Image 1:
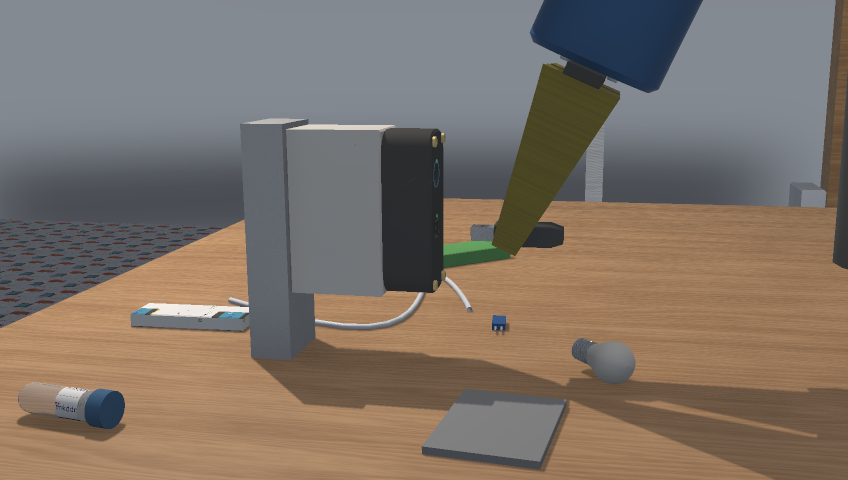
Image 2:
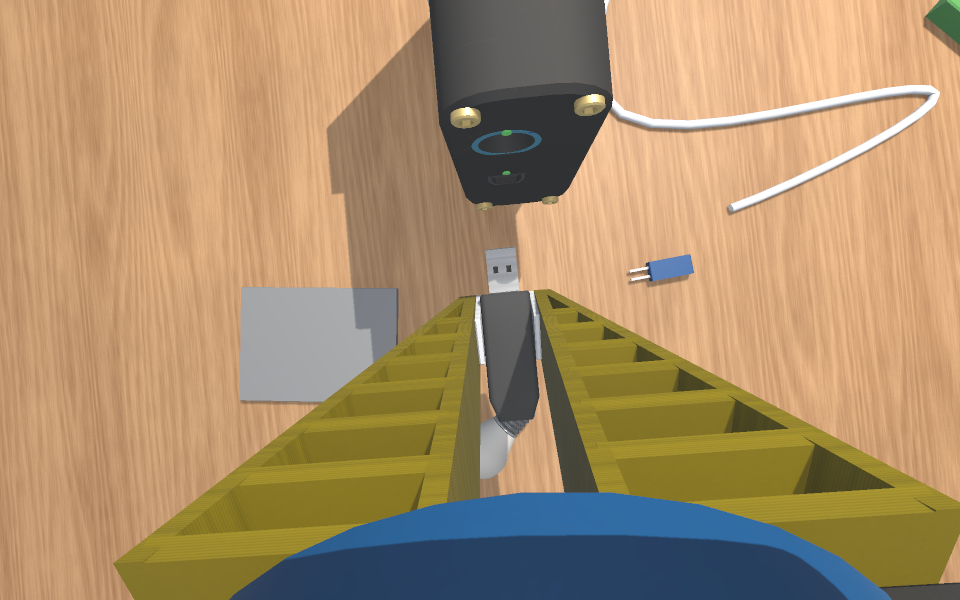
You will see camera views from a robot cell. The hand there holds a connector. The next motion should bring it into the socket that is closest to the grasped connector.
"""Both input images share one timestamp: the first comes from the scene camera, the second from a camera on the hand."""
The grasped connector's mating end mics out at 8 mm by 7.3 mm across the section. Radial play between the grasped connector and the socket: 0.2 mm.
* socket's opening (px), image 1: (436, 228)
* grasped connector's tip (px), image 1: (471, 232)
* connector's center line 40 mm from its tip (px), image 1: (550, 235)
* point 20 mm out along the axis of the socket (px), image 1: (474, 229)
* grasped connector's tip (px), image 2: (500, 249)
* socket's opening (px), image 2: (506, 179)
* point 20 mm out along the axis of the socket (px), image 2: (512, 252)
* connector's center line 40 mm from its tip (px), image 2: (514, 394)
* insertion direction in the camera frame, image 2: [-0.08, -1.00, 0.01]
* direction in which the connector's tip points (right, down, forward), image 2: [-0.09, -1.00, 0.01]
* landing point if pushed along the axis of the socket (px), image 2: (494, 181)
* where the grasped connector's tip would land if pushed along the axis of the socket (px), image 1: (435, 231)
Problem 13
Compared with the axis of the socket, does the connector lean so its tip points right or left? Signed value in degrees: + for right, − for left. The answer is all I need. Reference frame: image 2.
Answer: -1
